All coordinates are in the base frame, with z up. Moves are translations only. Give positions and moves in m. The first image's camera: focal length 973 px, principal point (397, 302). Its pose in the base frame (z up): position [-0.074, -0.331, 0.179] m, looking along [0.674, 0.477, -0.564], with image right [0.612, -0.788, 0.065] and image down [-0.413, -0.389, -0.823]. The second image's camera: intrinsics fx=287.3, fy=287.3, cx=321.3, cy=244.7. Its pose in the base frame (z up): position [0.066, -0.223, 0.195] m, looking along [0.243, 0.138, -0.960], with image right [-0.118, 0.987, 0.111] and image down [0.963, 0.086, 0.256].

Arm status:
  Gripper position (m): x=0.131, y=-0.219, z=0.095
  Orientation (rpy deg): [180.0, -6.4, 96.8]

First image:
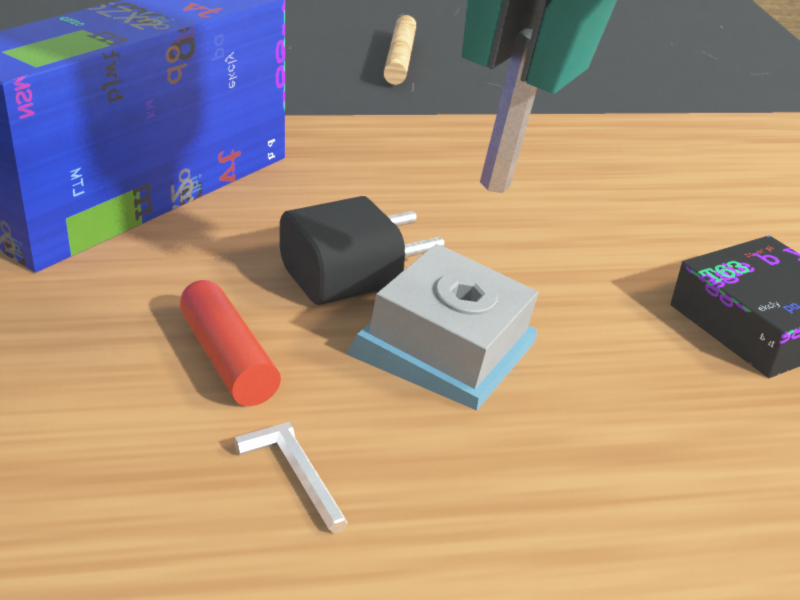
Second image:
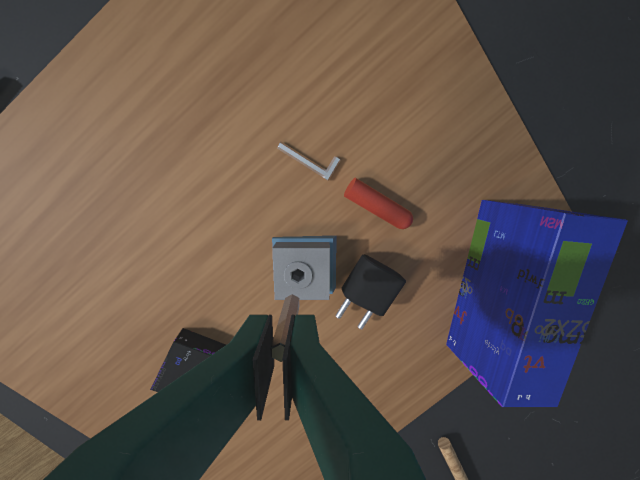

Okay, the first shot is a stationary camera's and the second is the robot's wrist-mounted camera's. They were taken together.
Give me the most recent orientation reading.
[180.0, -6.4, 96.8]
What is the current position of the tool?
x=0.131, y=-0.219, z=0.095
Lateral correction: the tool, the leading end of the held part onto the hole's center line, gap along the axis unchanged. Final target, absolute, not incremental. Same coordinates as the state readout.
x=0.131, y=-0.219, z=0.095
